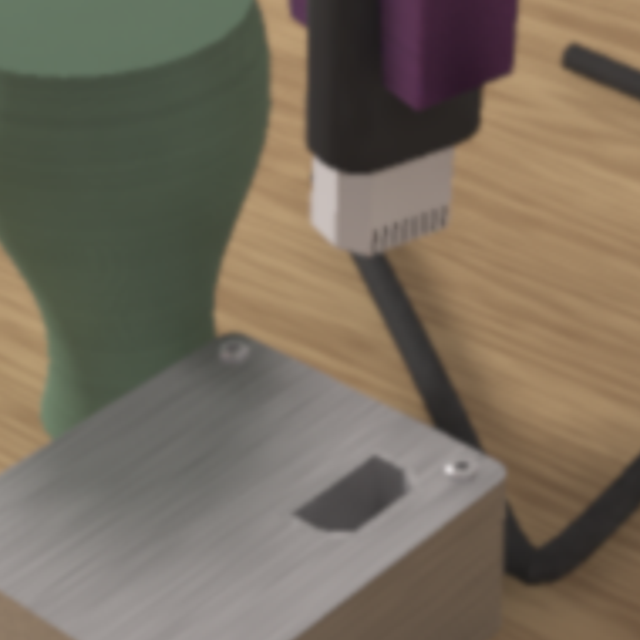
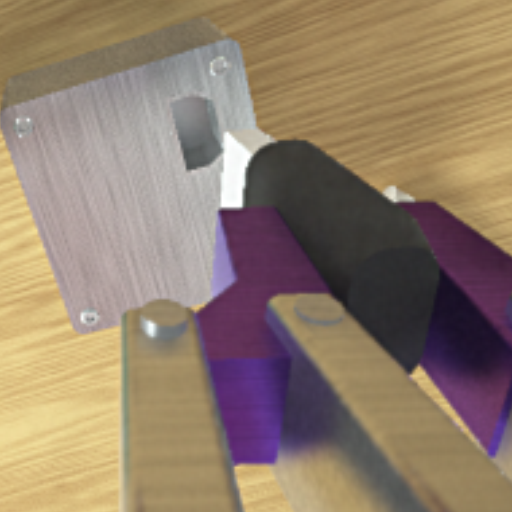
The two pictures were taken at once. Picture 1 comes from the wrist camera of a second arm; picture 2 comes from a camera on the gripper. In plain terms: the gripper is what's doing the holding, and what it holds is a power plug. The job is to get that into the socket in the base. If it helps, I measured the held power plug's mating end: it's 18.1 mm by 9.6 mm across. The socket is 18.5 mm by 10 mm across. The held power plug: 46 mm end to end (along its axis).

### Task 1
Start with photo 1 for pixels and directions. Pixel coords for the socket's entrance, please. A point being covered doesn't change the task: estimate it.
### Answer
[358, 497]

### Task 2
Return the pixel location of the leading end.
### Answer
[388, 224]

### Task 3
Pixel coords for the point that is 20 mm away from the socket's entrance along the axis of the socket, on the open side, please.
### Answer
[354, 386]

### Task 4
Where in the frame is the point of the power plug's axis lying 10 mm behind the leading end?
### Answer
[392, 160]

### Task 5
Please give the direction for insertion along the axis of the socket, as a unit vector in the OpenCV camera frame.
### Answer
[0.03, 0.74, 0.67]

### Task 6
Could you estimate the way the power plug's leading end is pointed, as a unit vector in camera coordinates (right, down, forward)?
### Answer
[-0.03, 0.70, 0.72]

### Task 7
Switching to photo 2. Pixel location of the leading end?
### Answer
[248, 177]

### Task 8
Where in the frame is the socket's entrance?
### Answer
[198, 131]

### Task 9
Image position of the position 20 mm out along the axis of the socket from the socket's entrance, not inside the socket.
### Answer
[216, 161]

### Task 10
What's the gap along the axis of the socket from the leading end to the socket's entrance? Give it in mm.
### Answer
44.0 mm

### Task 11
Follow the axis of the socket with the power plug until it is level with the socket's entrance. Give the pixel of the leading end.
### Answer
[199, 107]

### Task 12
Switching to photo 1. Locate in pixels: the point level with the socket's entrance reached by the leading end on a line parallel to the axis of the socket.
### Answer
[392, 482]

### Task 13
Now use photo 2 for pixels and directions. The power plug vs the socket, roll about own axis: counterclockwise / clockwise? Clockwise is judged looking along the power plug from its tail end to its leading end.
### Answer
clockwise

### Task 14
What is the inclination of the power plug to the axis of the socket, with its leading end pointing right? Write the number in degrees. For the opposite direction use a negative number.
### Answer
-5.0

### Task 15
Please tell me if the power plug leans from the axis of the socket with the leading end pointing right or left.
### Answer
left

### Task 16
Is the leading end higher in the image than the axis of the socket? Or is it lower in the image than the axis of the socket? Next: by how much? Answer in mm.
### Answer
higher, 6.1 mm

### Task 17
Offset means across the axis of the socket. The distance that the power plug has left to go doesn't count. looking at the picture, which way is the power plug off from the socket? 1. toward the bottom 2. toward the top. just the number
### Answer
2
